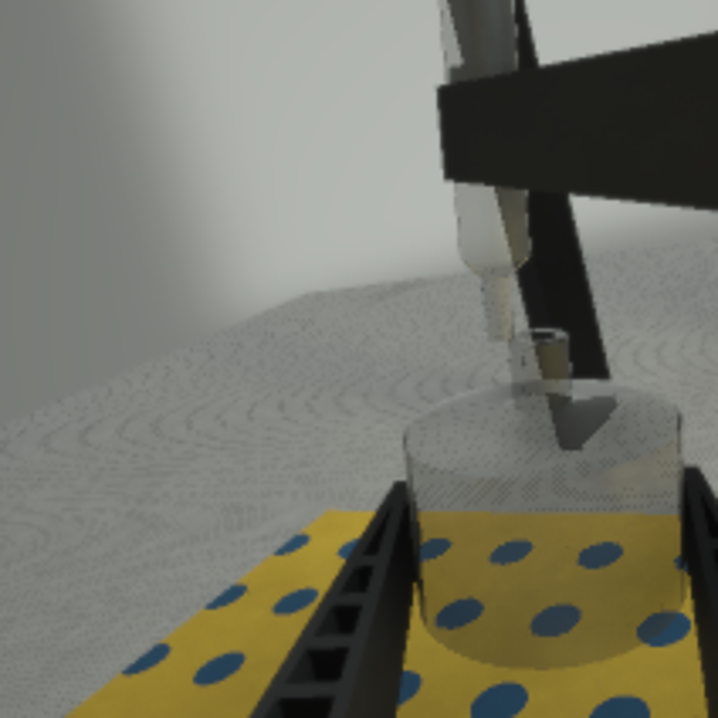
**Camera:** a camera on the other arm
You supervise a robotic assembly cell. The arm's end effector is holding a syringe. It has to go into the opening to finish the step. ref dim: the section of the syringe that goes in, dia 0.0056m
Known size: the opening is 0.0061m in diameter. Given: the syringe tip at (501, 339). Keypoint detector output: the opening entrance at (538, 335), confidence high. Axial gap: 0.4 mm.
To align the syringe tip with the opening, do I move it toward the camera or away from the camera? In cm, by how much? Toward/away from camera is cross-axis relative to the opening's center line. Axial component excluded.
Unclear from this view: probably between 0.10 cm toward and 1.00 cm away. I'd look again from closer, or from another side.
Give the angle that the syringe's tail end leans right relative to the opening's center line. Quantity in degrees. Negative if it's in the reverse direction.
0
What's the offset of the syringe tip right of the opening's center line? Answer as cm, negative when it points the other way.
-0.63
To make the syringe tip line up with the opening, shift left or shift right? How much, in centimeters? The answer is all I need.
right, 0.63 cm
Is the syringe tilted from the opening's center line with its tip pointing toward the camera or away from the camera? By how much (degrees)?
away, 1°
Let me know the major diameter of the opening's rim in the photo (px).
36 px
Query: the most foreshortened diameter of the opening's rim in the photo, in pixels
9 px
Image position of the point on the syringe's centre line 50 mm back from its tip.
(478, 26)
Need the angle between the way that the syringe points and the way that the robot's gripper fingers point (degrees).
90°
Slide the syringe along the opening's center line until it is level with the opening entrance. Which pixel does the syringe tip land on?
(501, 341)
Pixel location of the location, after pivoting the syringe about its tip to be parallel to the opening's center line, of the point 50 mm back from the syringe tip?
(479, 26)
